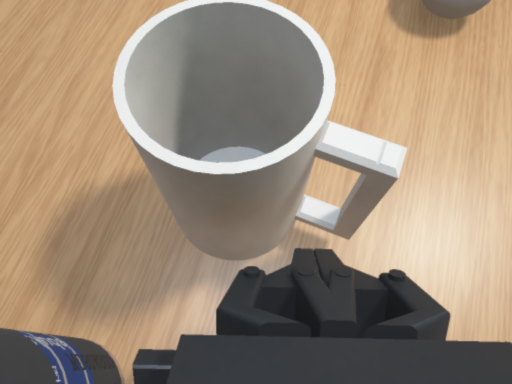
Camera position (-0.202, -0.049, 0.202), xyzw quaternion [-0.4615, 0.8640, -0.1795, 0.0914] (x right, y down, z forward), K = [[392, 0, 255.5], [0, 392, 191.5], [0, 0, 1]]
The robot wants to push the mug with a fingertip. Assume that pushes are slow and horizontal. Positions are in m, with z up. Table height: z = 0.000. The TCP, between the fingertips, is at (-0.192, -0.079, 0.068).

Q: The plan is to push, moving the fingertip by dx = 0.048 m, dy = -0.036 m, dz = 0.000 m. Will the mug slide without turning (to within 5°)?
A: No.

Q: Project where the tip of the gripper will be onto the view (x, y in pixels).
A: (311, 128)

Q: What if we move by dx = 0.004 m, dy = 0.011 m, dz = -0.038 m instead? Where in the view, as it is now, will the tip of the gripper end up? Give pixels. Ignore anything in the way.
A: (273, 303)

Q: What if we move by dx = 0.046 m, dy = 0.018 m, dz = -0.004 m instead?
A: (199, 206)

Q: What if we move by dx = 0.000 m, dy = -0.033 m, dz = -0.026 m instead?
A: (365, 247)

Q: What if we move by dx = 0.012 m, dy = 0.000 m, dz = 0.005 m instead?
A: (292, 247)
